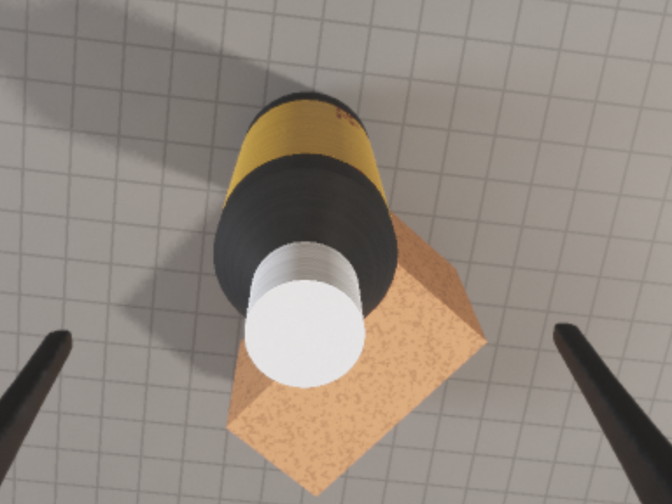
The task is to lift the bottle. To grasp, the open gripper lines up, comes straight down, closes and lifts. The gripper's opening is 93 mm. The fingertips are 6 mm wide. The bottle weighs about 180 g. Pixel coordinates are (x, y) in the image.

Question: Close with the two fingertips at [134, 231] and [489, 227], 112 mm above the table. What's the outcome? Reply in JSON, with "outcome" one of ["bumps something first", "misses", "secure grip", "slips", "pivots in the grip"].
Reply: {"outcome": "slips"}
